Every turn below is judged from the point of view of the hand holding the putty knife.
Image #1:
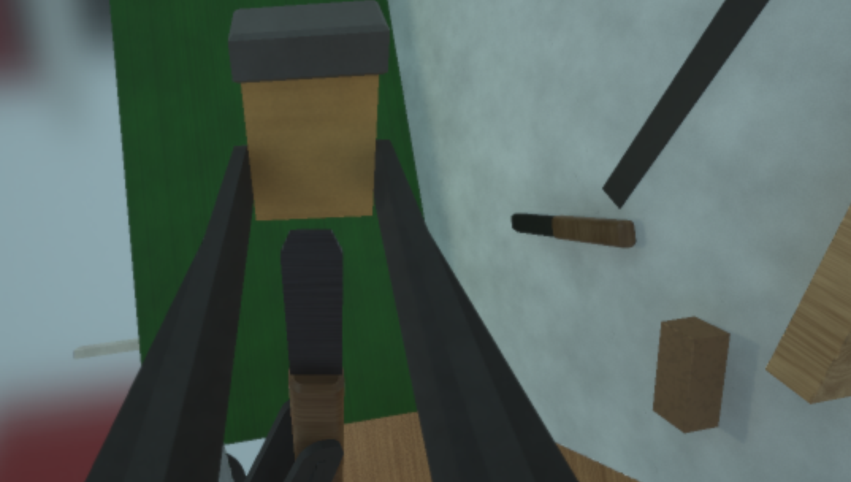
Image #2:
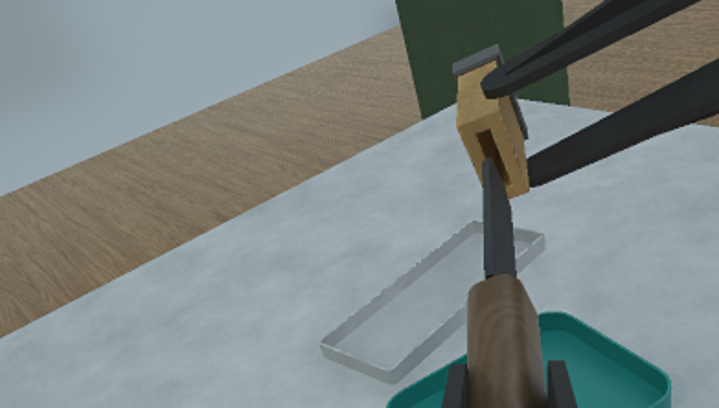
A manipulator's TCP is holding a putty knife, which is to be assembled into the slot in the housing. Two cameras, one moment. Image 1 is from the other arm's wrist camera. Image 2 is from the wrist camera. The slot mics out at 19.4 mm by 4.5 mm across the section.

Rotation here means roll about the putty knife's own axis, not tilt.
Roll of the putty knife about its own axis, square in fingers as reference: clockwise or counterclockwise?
counterclockwise
